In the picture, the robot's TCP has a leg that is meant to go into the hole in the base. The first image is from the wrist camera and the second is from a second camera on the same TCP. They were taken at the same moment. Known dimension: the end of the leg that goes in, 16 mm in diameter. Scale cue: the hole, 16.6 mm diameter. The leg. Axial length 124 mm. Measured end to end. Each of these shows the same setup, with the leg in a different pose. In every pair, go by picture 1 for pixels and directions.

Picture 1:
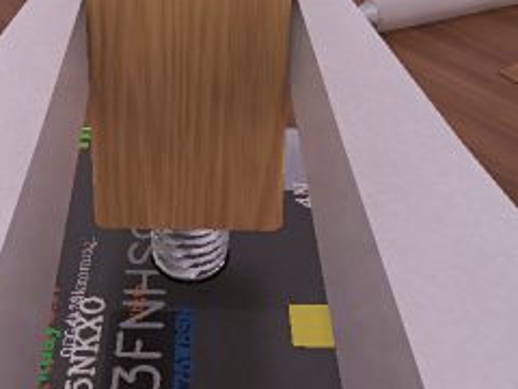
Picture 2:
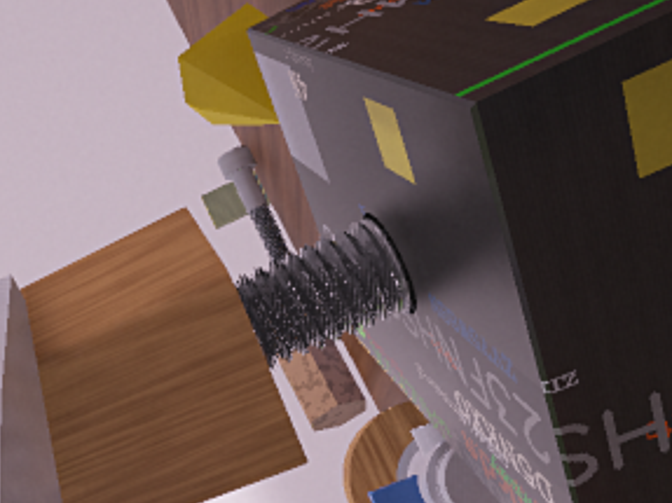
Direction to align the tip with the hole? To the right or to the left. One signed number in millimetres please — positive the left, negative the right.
0.0

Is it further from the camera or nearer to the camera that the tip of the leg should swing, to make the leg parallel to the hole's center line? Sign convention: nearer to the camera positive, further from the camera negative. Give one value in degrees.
0

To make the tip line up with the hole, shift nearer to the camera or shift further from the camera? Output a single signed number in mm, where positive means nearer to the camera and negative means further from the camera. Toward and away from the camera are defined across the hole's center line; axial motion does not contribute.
0.0

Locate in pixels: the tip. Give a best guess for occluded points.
(190, 251)

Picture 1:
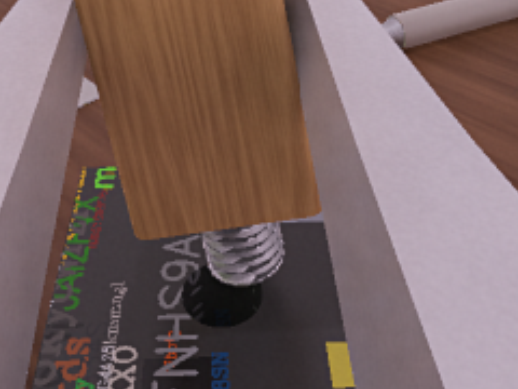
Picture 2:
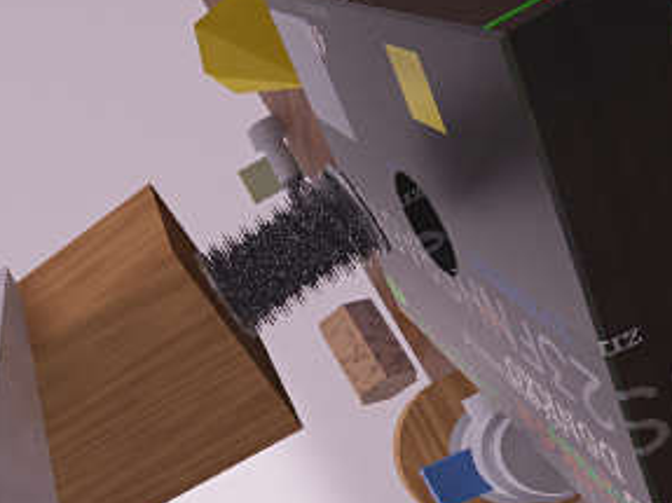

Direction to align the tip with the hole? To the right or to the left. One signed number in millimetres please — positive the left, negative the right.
+5.5

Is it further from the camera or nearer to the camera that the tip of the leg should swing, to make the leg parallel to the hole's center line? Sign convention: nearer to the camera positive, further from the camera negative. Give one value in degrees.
-2

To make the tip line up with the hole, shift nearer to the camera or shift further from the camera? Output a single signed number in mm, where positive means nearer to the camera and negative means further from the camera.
+2.8

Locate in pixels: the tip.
(246, 258)
